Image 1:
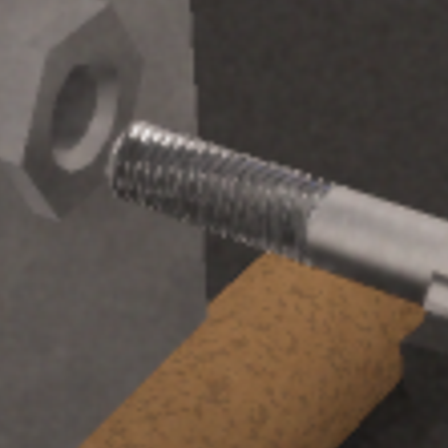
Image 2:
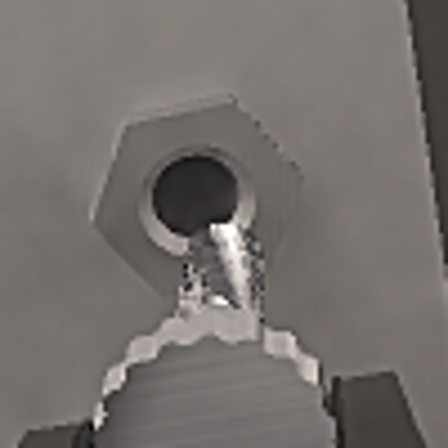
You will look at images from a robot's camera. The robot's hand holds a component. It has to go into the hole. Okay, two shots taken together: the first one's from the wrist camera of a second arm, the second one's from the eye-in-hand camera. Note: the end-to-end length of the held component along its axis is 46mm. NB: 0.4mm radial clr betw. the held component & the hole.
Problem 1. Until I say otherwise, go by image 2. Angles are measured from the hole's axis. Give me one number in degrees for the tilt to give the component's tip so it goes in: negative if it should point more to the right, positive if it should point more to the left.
+7°

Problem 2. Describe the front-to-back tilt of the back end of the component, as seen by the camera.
Leaning toward the camera

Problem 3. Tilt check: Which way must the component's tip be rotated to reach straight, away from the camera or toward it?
The tip must be rotated 5° toward the camera.

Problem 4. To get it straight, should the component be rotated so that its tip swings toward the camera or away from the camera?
Toward the camera

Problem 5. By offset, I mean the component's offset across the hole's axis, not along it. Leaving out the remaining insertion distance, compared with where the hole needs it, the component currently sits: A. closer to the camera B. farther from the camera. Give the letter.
B
